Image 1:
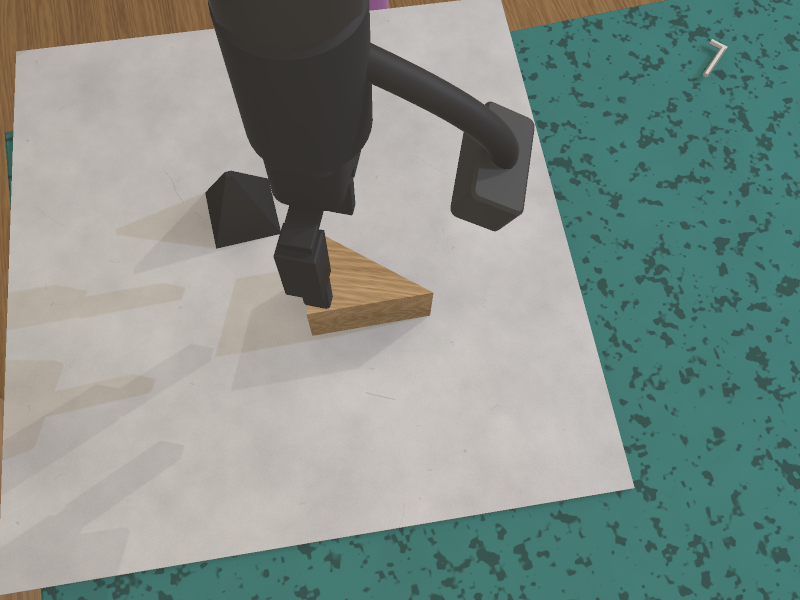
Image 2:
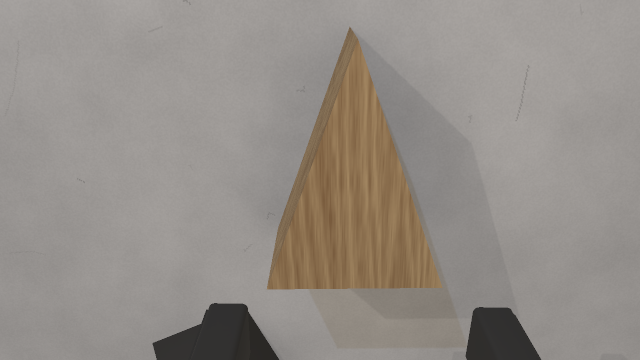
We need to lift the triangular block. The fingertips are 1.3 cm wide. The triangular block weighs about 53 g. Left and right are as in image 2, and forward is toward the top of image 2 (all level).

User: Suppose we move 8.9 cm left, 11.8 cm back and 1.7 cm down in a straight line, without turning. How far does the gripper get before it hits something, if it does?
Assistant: All the way
